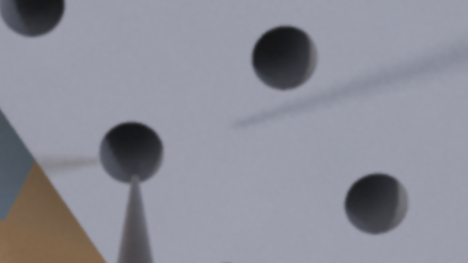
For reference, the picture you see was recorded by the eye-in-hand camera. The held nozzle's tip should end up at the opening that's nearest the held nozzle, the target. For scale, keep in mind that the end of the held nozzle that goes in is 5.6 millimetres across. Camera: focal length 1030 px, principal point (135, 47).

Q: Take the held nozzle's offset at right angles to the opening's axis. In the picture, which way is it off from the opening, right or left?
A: right

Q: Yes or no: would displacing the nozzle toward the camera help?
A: Yes

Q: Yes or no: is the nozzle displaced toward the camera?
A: No
